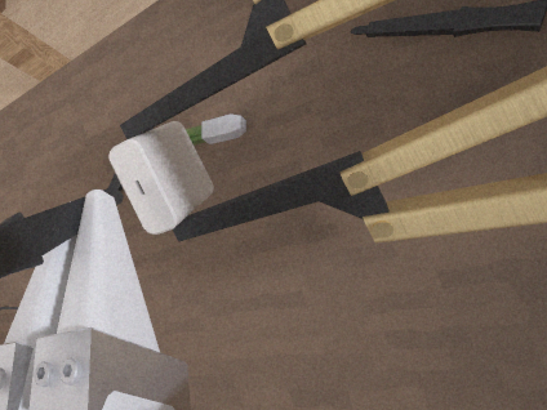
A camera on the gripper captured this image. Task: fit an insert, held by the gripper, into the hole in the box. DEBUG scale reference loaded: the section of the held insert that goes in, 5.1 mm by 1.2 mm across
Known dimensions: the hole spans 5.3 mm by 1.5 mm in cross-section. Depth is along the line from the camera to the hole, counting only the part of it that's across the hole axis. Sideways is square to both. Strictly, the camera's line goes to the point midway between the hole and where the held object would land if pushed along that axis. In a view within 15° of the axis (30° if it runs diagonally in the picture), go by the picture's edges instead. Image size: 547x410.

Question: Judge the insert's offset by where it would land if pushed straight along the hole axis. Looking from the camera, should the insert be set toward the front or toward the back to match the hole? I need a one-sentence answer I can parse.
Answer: It should be set toward the front.
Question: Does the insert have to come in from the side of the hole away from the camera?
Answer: Yes
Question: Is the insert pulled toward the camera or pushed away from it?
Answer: pushed
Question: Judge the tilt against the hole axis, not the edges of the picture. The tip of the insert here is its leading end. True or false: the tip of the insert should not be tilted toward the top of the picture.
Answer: False
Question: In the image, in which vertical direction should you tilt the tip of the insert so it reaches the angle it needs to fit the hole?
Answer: Up
